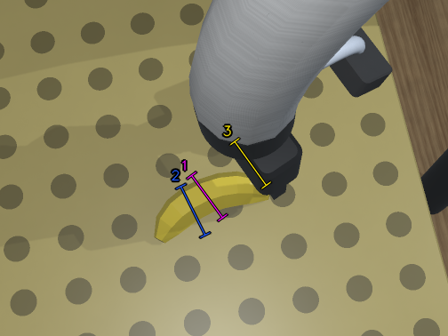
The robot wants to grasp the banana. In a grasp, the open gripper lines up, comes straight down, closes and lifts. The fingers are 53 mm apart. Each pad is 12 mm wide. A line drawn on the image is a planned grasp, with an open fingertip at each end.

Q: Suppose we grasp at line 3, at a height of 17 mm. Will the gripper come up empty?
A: Yes
